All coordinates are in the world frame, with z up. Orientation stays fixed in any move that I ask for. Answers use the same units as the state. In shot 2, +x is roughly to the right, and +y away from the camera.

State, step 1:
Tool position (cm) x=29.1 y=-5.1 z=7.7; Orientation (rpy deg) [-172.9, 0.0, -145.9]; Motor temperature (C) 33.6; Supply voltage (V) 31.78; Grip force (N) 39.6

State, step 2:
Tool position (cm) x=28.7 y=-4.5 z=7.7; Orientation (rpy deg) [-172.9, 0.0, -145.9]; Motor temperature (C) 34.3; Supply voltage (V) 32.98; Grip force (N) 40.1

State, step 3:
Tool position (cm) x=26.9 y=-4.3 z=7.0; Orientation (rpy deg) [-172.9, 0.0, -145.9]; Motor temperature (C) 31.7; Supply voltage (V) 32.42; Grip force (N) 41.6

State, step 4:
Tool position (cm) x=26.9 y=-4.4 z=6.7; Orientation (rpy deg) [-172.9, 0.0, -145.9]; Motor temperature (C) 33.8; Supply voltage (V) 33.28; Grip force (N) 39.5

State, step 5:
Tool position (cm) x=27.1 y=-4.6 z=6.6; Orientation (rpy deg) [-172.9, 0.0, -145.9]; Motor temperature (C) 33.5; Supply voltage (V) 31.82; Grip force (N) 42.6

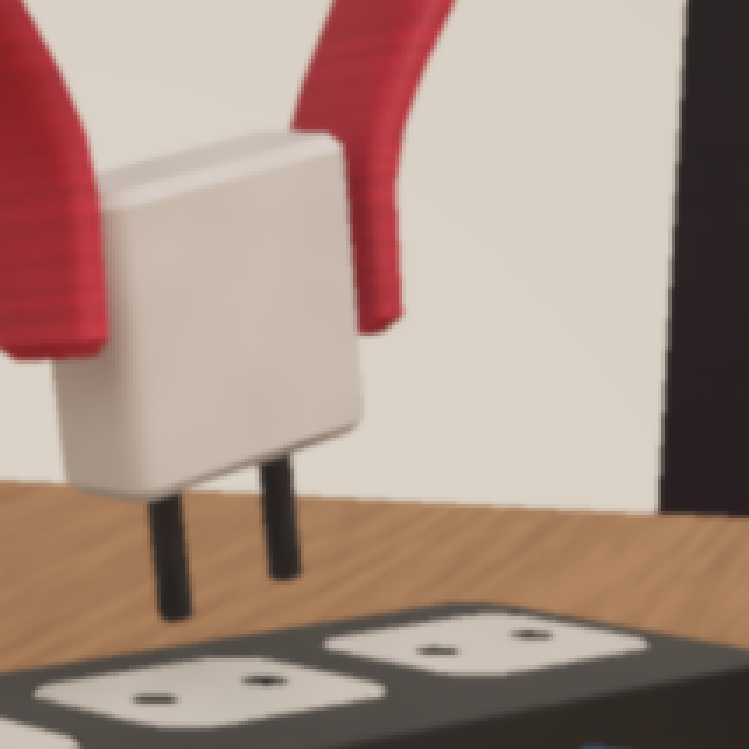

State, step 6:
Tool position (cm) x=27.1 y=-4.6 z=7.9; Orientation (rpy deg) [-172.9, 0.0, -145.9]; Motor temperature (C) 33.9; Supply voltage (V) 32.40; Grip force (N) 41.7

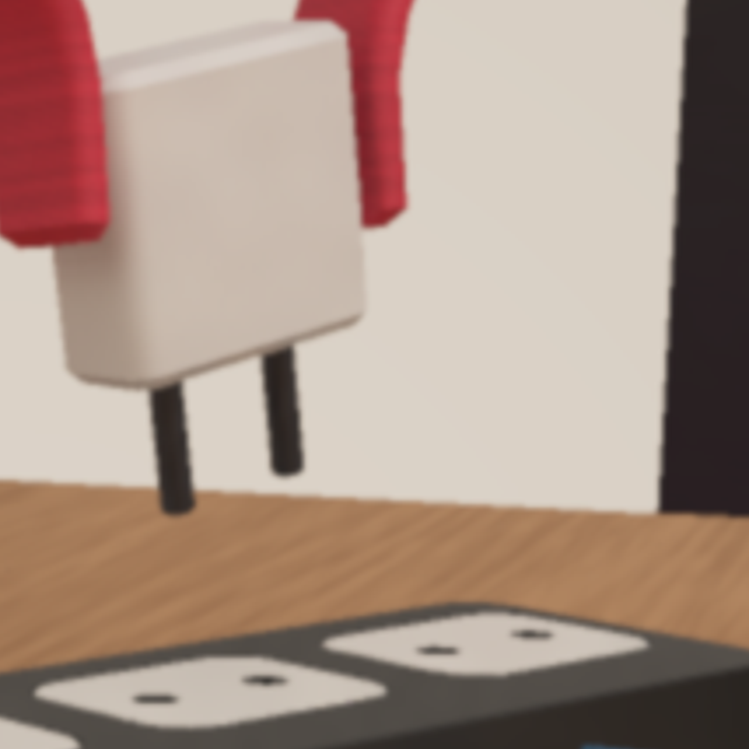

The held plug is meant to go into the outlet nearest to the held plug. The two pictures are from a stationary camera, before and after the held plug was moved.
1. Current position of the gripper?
x=27.1 y=-4.6 z=7.9
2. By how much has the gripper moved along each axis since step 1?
x=-2.0 y=0.5 z=0.2
